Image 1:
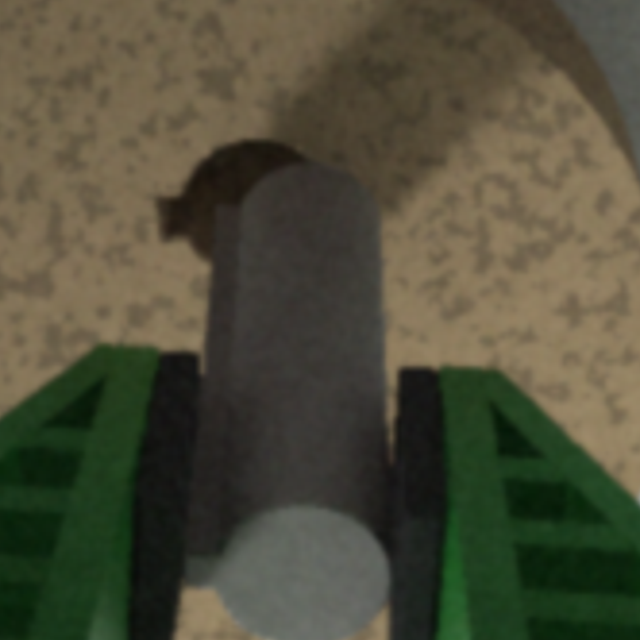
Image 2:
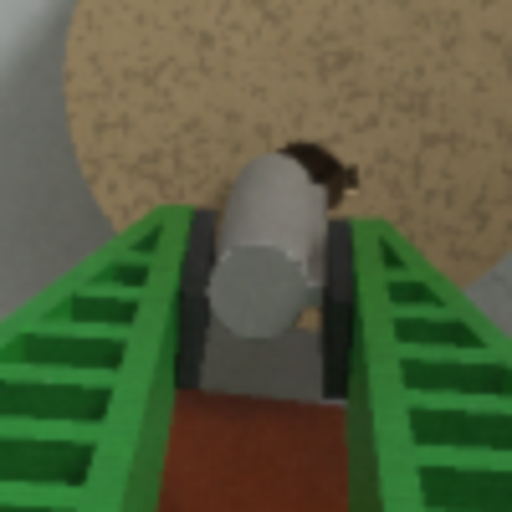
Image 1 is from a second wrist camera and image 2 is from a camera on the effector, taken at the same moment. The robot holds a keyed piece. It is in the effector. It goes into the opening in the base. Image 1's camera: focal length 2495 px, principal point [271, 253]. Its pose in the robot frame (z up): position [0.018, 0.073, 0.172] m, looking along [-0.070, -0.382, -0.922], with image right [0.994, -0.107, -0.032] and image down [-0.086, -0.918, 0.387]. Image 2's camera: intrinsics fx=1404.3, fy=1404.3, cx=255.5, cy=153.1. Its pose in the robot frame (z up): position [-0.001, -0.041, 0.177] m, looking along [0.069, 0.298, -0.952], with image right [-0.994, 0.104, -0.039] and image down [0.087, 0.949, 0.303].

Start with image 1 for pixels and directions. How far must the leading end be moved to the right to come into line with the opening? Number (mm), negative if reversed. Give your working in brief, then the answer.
Leading end at [310, 225], opening at [256, 209]
Gap along the axis ≈ 2.9 mm
Pushed straight in, it lands at [310, 208]
Its miss has a component of 54.0 px to the right
Scale that way ≈ 15.2 px/mm
Offset = 54.0 / 15.2 = 3.6 mm
Final answer: -3.6
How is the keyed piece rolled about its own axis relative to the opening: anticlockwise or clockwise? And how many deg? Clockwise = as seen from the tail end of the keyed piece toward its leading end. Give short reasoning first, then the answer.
Across its leading end, its midline runs from [227, 220] to [392, 229]
Matched to the opening, that would run from [228, 232] to [392, 217]
So it's rolled about 9° clockwise
Final answer: 9° clockwise
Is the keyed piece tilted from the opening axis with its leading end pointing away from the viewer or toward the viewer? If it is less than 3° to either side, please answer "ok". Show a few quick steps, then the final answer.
Leading end at [310, 225]
30 mm back along its center line: [305, 483]
If it were straight, that would be at [300, 435]
The difference has a component of 49.2 px away from the viewer
At about 16.52 px/mm, that's 49.2 / 16.52 = 3.0 mm
Its tail end leans asin(3.0 / 30) = 6° that way, so its leading end points toward the viewer
Final answer: toward
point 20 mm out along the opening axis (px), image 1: [244, 336]
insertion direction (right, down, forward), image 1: [0.03, -0.39, 0.92]
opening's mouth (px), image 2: [303, 183]
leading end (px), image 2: [272, 191]
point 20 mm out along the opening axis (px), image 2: [302, 245]
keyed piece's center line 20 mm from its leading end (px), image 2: [265, 237]
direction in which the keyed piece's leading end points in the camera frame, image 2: [0.05, -0.21, 0.98]
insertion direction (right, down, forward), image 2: [0.04, -0.30, 0.95]
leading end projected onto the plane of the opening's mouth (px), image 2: [273, 183]
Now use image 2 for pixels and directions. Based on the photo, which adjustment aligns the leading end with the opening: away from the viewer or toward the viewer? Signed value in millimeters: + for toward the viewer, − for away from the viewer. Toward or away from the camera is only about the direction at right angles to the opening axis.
0.3
